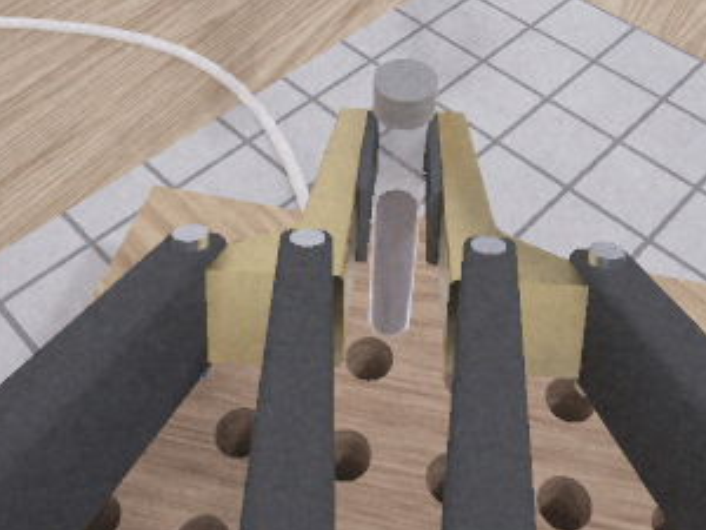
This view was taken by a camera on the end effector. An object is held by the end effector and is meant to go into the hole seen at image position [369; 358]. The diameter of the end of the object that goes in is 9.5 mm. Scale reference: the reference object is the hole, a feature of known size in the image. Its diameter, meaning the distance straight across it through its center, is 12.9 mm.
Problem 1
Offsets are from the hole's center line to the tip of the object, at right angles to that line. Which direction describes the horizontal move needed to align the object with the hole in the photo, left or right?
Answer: Left
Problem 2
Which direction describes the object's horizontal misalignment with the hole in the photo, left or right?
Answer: Right
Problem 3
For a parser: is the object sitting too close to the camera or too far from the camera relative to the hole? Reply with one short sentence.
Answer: It is too close to the camera.
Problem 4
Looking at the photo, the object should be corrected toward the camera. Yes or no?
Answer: No
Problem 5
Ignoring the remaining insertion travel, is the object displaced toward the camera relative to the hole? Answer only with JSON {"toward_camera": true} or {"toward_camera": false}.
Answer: {"toward_camera": true}
